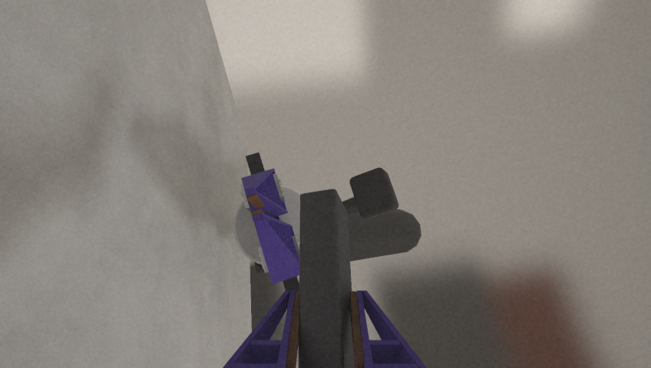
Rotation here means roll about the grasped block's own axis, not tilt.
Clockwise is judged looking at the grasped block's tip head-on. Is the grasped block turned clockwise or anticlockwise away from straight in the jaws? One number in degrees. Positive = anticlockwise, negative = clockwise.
-15

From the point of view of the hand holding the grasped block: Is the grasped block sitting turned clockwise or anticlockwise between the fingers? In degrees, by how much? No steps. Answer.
Anticlockwise, 15°

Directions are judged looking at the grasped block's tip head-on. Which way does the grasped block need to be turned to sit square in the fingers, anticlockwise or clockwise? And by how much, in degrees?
Anticlockwise, 15°

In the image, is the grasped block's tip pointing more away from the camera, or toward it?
Away
